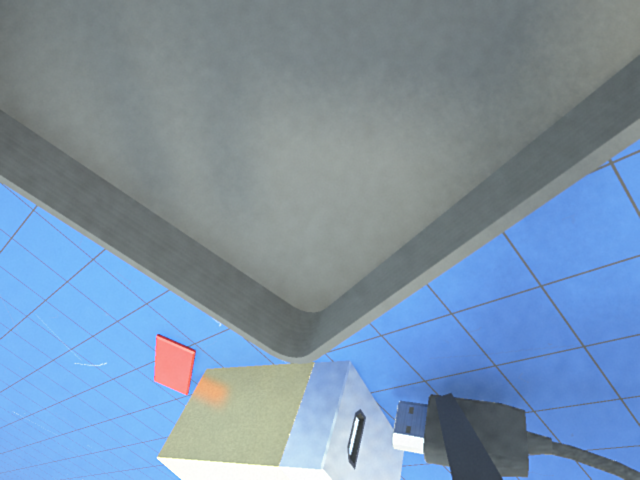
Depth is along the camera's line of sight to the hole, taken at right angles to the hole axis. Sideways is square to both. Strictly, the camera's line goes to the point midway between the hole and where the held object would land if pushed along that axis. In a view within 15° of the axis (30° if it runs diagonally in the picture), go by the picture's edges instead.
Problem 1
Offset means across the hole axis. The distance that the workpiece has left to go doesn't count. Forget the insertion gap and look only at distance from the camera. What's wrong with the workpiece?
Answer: Too far from the camera.

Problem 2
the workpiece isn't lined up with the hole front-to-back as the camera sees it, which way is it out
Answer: back, away from the camera

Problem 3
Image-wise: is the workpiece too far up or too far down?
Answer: Too far up

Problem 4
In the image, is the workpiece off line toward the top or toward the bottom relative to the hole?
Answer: Toward the top

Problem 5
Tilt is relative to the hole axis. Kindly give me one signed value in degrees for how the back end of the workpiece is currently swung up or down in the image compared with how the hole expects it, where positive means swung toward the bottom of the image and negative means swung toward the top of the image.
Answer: +7°

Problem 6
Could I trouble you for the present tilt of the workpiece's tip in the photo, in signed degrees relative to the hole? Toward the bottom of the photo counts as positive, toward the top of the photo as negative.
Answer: -7°

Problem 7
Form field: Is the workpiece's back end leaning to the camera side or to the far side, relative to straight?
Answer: The back end leans 11° to the far side.

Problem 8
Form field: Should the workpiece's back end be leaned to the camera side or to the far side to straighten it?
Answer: The back end should be leaned 11° to the camera side.
